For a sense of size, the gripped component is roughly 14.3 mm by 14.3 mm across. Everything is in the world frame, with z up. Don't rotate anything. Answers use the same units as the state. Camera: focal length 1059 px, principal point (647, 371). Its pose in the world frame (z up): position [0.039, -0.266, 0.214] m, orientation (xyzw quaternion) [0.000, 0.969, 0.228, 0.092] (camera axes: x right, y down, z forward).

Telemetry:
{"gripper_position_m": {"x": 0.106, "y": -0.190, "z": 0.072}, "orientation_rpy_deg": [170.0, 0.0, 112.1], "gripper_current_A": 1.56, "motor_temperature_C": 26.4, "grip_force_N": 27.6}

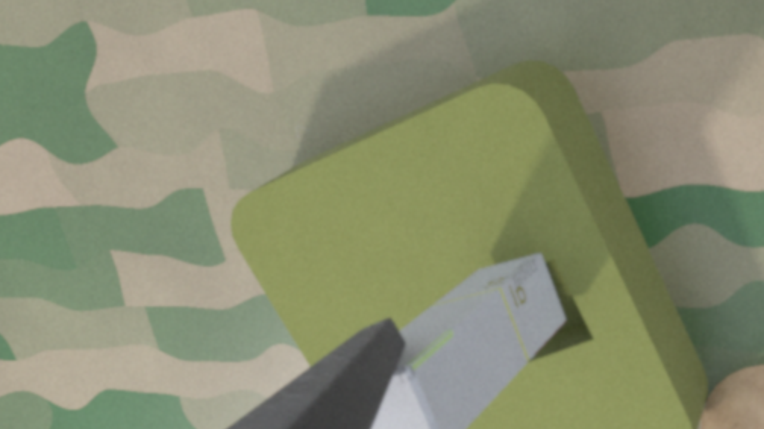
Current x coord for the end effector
0.106
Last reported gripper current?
1.56 A
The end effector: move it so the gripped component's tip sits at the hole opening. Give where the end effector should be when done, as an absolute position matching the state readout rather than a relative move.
{"x": 0.105, "y": -0.184, "z": 0.069}
